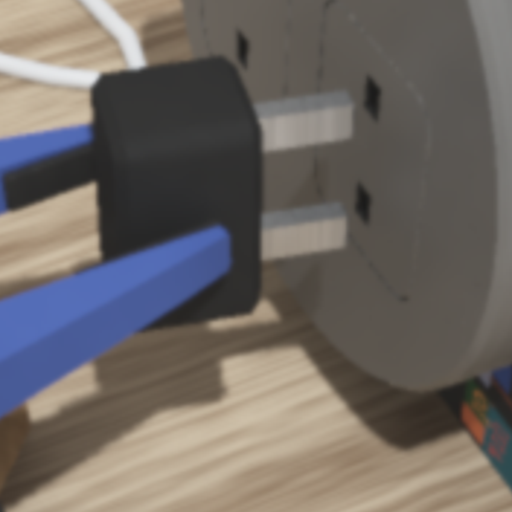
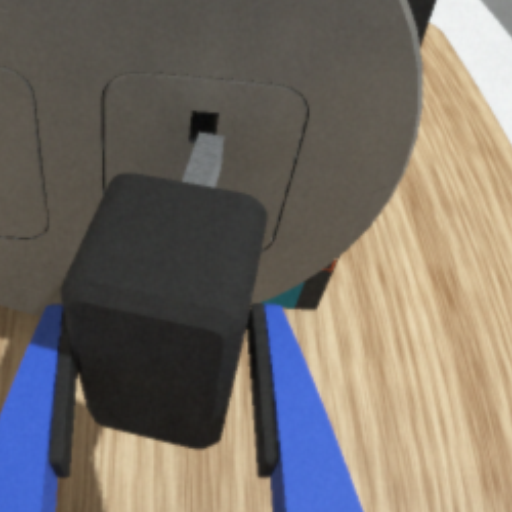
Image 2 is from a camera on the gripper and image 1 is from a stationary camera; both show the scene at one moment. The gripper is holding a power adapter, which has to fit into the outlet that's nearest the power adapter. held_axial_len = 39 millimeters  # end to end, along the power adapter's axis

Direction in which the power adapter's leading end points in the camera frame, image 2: [0.26, -0.75, 0.61]
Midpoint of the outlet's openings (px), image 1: (367, 152)
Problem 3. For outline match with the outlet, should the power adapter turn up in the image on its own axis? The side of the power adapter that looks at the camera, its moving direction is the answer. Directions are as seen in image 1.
No
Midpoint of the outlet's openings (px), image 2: (197, 175)
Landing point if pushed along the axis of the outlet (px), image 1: (373, 162)
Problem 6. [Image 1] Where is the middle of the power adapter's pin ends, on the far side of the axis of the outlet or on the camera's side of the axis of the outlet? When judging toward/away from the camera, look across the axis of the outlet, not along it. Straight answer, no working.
Camera's side
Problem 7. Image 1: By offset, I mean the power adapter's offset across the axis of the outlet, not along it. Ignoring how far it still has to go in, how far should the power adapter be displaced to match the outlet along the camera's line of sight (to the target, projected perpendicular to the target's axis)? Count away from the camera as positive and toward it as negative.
+1.0 mm
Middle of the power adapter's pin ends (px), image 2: (207, 196)
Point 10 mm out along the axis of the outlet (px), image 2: (196, 216)
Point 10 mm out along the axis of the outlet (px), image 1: (310, 169)
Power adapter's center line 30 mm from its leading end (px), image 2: (163, 336)
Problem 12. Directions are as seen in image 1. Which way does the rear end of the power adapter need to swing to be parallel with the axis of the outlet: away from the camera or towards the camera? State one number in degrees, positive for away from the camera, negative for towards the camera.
-8
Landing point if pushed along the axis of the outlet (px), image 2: (207, 179)
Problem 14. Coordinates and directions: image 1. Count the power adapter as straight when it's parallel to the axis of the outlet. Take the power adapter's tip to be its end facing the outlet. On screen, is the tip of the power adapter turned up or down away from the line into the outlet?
down
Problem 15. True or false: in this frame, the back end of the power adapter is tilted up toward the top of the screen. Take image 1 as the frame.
True
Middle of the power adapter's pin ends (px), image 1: (348, 170)
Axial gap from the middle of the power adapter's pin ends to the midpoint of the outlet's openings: 4.4 mm
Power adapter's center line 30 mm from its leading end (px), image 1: (161, 199)
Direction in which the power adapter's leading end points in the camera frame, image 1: [0.98, -0.16, 0.09]
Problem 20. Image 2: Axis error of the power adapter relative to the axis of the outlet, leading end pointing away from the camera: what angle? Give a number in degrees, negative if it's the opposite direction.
1
